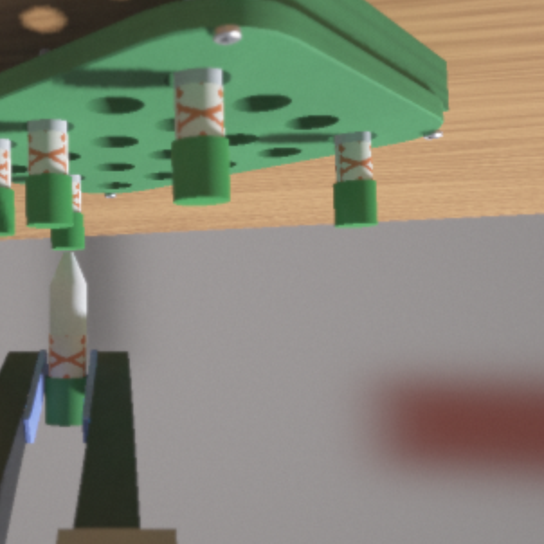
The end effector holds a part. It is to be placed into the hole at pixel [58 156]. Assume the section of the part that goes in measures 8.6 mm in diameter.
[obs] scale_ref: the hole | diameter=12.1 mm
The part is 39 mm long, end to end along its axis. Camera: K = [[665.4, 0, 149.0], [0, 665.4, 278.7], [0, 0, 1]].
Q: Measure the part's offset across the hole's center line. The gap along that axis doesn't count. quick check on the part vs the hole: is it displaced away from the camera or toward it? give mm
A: toward the camera, 21.8 mm
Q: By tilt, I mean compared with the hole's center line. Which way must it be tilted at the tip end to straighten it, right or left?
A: left
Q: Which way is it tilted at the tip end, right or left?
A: right
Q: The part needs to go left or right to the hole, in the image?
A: Left
